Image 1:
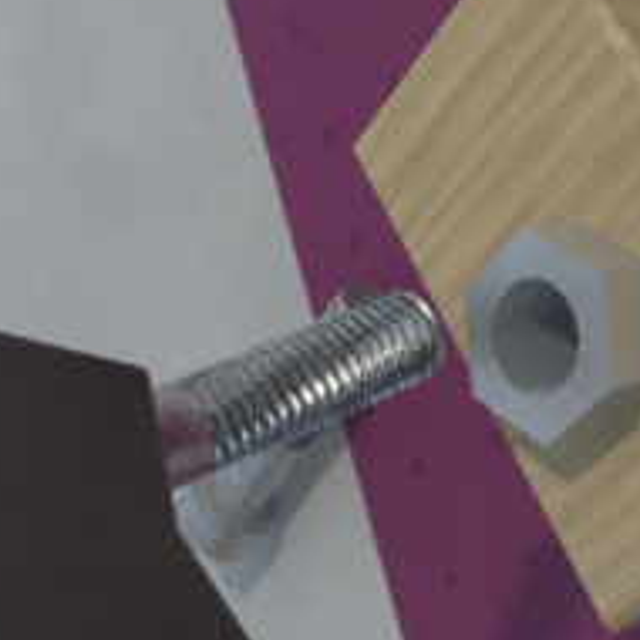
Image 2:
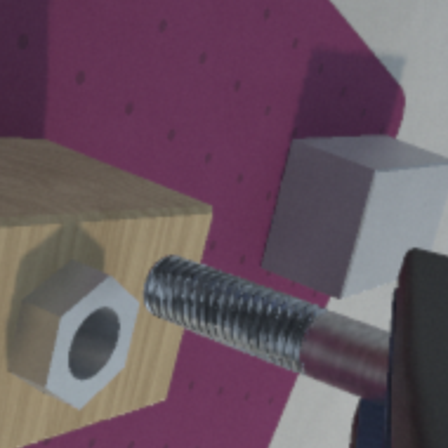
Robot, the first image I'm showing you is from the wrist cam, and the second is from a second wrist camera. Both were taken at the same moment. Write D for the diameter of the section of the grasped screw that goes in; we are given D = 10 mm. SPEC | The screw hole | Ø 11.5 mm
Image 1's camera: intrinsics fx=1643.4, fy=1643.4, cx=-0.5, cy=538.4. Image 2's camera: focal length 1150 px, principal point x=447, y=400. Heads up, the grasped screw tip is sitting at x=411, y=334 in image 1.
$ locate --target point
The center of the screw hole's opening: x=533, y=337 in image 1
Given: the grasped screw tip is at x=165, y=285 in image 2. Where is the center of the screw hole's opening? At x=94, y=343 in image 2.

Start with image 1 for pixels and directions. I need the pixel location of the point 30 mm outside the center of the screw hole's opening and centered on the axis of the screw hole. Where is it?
x=279, y=379
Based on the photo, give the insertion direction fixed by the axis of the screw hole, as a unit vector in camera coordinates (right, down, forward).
[0.89, -0.17, 0.42]
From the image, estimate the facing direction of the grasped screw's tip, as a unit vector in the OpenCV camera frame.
[0.84, -0.37, 0.40]
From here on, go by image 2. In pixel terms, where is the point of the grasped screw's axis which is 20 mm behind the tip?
x=269, y=324
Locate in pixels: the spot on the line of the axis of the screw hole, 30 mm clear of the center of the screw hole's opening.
x=269, y=422
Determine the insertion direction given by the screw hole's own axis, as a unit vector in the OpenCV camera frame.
[-0.89, -0.38, 0.25]
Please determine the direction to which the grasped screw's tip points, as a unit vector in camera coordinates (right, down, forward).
[-0.84, -0.32, 0.44]
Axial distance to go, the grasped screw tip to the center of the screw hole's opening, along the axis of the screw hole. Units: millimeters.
4.4 mm
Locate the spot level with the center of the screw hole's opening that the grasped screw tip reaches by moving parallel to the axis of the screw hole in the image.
x=141, y=275
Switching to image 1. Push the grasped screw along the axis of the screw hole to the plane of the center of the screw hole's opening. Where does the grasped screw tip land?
x=444, y=329
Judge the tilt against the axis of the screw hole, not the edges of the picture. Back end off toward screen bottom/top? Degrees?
Toward screen bottom, 11°
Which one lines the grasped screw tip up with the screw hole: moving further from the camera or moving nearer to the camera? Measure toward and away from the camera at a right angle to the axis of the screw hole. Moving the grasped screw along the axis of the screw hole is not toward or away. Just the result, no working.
nearer
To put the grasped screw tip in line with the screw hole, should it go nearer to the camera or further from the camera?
nearer
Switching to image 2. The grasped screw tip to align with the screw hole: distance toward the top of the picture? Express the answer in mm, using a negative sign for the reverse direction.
-12.0
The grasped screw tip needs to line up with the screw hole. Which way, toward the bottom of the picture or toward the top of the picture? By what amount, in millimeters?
12.0 mm down
